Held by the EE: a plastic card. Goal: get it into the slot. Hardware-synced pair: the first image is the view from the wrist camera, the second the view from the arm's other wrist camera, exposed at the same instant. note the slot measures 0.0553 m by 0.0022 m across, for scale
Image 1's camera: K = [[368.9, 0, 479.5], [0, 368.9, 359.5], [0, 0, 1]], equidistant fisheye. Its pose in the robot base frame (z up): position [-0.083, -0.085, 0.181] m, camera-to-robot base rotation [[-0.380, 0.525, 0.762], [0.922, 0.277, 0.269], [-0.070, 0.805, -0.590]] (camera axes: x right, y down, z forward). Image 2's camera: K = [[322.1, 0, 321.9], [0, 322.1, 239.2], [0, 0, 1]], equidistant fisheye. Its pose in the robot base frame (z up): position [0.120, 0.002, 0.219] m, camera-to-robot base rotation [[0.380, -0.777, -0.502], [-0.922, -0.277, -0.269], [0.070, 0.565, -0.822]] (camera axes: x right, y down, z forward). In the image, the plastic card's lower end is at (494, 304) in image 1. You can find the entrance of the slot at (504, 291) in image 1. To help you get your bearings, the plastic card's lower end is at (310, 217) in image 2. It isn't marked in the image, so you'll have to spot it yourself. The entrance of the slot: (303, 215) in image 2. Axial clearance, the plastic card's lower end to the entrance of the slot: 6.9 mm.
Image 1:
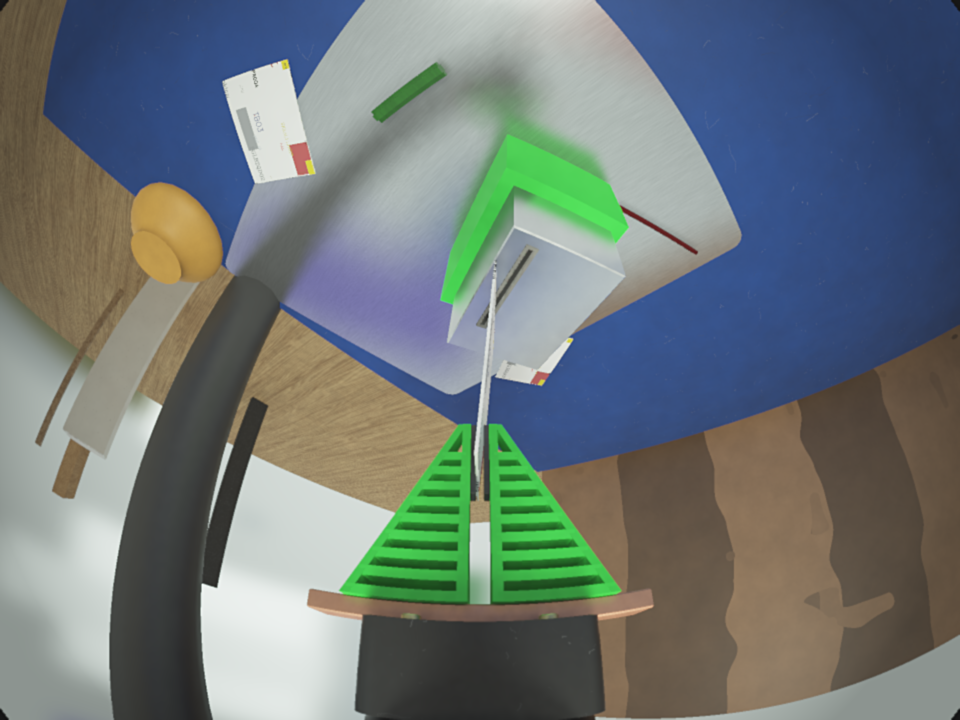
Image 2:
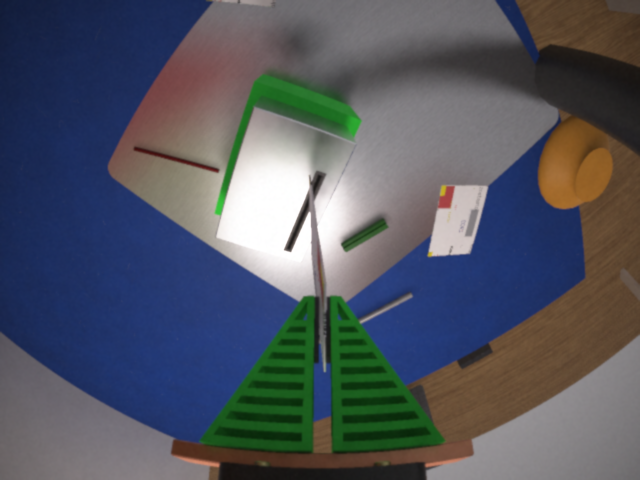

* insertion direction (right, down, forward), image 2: [-0.07, -0.56, 0.82]
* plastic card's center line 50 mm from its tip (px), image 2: (317, 273)
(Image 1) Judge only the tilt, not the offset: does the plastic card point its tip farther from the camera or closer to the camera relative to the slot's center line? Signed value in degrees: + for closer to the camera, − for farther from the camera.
0
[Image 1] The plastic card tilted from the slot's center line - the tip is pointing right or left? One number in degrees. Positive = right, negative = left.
1
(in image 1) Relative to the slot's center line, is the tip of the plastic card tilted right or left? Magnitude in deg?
right, 1°
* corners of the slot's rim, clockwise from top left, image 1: (528, 250), (532, 252), (484, 325), (480, 324)
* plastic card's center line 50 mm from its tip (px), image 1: (485, 394)
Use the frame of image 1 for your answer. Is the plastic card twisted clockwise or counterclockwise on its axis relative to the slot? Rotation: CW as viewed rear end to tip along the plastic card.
counterclockwise
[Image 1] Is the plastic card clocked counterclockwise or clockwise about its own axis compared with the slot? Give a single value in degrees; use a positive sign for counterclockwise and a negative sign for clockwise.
23
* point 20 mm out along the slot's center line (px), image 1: (503, 322)
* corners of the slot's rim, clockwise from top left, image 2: (318, 175), (321, 176), (289, 250), (286, 249)
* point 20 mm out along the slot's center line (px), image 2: (303, 233)
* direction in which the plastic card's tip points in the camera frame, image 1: [0.09, -0.80, 0.60]
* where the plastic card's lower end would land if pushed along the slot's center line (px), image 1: (494, 294)
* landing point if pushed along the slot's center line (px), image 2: (310, 211)
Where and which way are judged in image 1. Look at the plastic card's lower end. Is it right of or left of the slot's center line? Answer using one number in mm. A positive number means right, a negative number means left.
-4
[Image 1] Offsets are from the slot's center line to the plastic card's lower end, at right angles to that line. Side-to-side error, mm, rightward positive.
-4 mm
